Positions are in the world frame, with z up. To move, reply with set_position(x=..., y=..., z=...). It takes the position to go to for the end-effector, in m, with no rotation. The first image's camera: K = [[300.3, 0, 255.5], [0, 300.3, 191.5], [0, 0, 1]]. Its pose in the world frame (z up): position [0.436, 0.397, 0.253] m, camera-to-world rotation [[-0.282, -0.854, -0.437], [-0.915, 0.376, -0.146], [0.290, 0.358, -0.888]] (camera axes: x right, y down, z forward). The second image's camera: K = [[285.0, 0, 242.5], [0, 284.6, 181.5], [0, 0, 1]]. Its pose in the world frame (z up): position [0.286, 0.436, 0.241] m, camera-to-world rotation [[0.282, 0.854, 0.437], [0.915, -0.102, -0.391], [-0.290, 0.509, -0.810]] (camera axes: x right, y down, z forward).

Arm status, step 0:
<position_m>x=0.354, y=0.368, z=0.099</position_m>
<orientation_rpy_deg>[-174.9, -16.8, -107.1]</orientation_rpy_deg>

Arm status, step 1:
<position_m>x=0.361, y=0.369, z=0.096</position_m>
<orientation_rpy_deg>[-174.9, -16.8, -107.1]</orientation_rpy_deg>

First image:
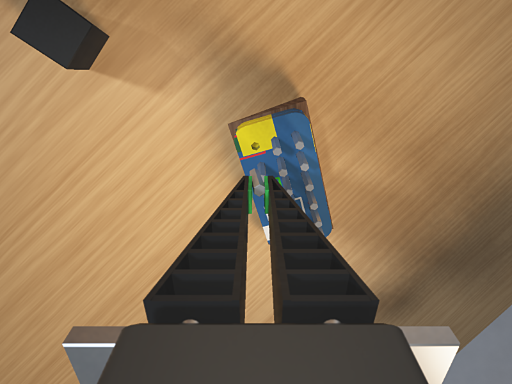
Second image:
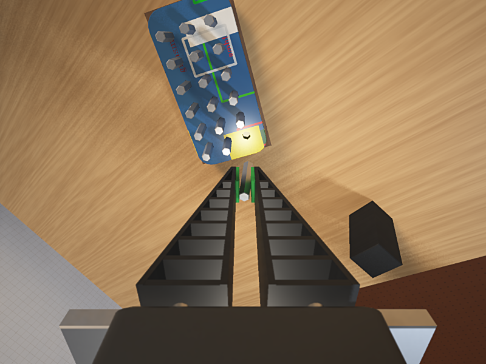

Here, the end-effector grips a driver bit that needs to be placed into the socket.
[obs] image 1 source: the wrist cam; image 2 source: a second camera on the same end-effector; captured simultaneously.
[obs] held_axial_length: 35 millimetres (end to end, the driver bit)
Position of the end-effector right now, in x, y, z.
x=0.361, y=0.369, z=0.096
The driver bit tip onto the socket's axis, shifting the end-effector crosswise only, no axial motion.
set_position(x=0.359, y=0.369, z=0.096)
